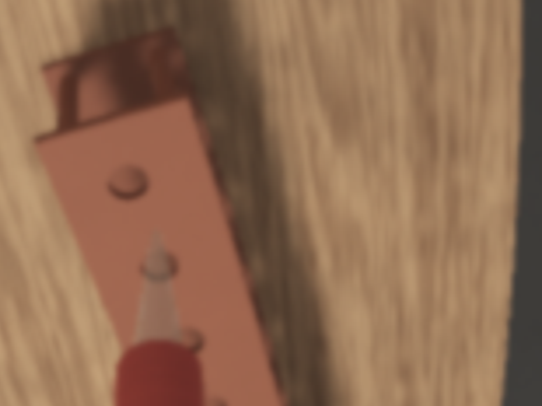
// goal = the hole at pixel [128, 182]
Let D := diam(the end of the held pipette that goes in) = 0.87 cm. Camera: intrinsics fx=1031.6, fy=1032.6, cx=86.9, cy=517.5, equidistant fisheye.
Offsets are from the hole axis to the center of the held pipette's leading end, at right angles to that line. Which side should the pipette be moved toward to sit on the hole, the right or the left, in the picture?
left

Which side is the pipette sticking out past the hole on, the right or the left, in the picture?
right

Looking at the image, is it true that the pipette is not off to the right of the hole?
No

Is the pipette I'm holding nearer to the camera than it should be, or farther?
It's nearer than it should be.

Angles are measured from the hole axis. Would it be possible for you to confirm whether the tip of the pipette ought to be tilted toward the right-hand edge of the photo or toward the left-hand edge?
It ought to be tilted toward the left-hand edge.

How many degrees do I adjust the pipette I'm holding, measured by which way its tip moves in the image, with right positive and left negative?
-2°

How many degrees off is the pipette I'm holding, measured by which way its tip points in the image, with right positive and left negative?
2°
